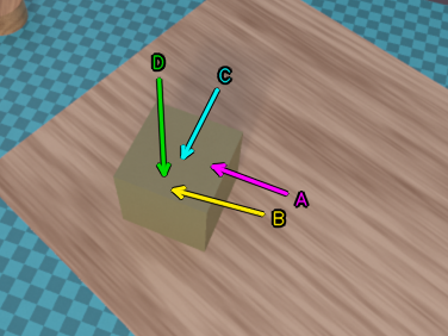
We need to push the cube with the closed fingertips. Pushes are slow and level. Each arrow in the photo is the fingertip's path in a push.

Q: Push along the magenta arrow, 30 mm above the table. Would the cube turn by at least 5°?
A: Yes.
